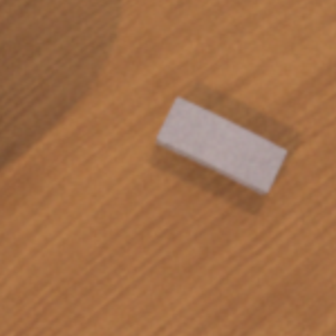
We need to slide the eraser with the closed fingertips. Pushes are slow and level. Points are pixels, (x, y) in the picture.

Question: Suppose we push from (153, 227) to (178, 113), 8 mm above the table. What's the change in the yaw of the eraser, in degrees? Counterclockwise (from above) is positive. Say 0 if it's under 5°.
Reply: -39
